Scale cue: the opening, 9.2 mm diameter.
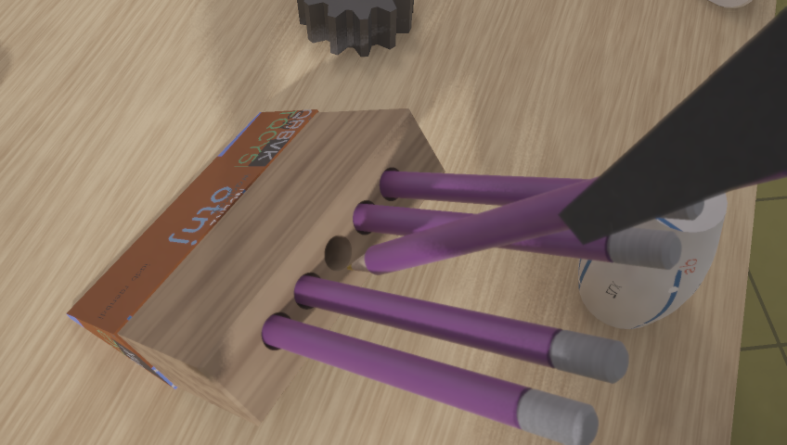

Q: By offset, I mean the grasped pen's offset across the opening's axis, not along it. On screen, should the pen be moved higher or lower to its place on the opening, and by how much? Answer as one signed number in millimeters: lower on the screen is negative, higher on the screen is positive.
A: +3 mm

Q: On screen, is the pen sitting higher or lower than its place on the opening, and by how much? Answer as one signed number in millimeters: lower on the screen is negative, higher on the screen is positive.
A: -3 mm

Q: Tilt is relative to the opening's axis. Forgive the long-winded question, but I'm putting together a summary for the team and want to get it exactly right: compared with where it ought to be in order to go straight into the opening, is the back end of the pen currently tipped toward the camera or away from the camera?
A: Toward

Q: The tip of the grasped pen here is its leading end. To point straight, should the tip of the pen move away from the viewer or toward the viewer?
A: toward

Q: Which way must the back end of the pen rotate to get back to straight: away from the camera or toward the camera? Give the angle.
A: Away from the camera, 13°

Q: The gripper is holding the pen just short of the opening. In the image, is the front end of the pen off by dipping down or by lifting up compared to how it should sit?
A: down

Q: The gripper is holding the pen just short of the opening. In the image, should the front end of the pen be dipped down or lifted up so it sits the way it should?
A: up
